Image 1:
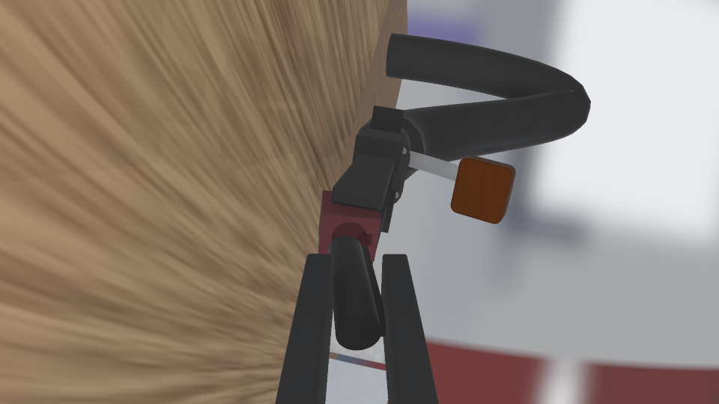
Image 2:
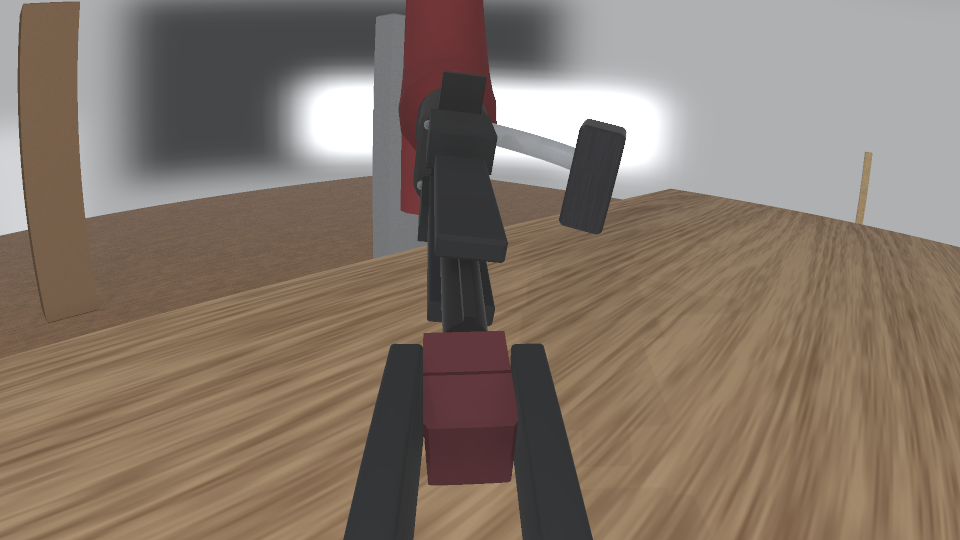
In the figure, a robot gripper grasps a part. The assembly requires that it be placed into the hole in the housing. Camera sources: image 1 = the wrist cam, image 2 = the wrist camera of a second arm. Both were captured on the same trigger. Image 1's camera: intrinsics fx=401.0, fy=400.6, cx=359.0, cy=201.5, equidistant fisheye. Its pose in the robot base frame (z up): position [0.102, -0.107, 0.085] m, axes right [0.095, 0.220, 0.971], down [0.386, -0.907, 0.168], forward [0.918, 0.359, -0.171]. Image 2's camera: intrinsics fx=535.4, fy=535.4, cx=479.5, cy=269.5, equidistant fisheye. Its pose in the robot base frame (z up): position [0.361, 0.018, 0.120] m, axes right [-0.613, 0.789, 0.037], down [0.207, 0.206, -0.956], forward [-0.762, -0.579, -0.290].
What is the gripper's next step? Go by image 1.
Turn the part 7° clockwise, as seen from its rear end. Shift the part 2.2 mm right and 1.9 mm away from the camera. Then guide it straight in.
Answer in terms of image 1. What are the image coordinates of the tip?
[345, 250]
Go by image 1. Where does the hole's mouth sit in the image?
[349, 238]
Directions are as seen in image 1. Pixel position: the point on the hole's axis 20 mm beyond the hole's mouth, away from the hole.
[352, 262]
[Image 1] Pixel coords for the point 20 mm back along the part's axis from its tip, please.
[349, 278]
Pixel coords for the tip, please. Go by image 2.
[465, 339]
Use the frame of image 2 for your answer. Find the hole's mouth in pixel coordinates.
[463, 366]
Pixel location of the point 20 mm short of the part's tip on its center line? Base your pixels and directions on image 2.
[462, 296]
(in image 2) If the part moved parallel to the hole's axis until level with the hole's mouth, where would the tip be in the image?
[468, 373]
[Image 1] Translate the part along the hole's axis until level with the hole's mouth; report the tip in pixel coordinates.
[343, 235]
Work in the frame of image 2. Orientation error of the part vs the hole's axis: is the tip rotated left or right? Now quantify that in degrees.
0°
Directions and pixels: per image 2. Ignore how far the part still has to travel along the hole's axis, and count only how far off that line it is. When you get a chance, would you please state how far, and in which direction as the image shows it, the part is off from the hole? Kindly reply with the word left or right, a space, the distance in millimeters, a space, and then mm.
right 1.2 mm
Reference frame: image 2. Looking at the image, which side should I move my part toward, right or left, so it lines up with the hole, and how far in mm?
Left, 1.2 mm
